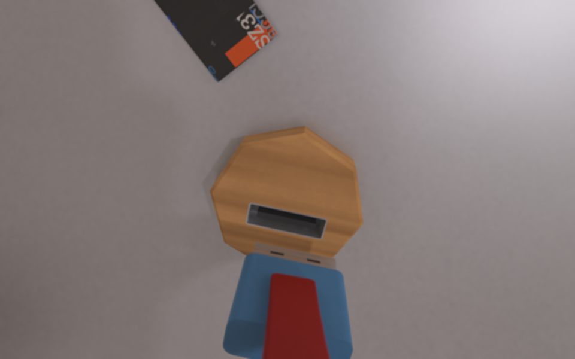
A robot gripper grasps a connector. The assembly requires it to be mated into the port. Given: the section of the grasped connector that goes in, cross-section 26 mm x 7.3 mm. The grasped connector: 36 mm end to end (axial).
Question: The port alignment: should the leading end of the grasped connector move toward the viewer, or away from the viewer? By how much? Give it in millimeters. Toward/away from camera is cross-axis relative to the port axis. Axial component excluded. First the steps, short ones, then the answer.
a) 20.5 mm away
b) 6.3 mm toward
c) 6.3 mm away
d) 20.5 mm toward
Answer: Leading end at (293, 259), port at (286, 221)
Gap along the axis ≈ 13.0 mm
Pushed straight in, it lands at (294, 238)
Its miss has a component of 15.9 px away from the viewer
Scale that way ≈ 2.52 px/mm
Offset = 15.9 / 2.52 = 6.3 mm
So: b
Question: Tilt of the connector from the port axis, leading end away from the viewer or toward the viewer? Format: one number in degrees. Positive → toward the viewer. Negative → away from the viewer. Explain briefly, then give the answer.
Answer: If it were straight, the connector would be seen about 34° from end-on
It's seen about 34° from end-on
Its tail end leans 34 - 34 = 0°
So: 0
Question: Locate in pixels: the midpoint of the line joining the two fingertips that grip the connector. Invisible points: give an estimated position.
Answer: (287, 298)
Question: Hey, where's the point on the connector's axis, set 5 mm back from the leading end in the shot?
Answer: (292, 268)
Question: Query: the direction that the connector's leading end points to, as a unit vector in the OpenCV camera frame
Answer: [0.05, -0.38, 0.92]
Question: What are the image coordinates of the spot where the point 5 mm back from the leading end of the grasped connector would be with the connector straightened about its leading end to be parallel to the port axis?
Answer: (292, 268)
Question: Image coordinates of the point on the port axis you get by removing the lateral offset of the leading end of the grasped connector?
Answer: (283, 241)
